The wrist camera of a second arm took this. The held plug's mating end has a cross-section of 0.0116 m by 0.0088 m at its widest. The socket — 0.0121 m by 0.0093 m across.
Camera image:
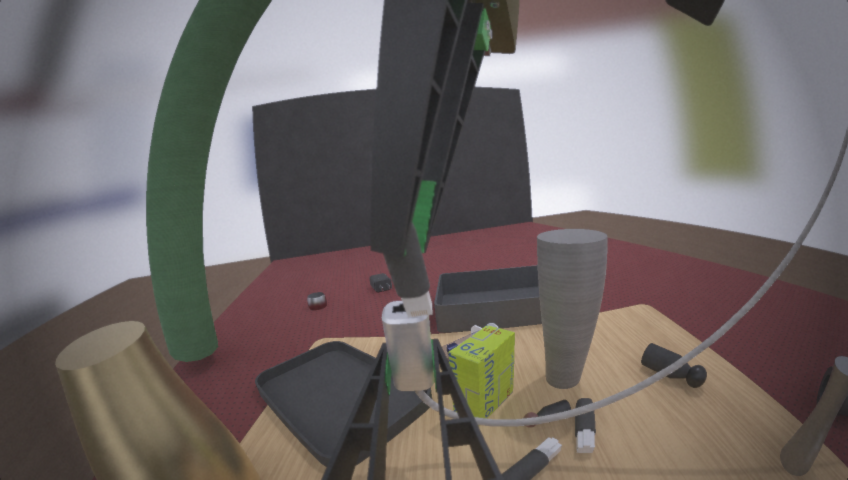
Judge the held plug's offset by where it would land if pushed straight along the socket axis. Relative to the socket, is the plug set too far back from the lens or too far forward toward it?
Too far forward toward the lens, 8.6 mm.
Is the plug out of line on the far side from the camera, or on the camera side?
On the camera side, 8.6 mm.
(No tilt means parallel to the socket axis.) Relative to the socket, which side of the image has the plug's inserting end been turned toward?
Right
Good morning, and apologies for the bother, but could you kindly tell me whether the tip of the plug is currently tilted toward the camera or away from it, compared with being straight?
Away
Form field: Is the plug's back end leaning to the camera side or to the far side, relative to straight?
The back end leans 15.8° to the camera side.
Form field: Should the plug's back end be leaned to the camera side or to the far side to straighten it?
The back end should be leaned 15.8° to the far side.
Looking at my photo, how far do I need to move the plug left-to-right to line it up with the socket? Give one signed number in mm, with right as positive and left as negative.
-7.7 mm
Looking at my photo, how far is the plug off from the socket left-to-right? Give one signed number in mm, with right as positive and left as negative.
+7.7 mm
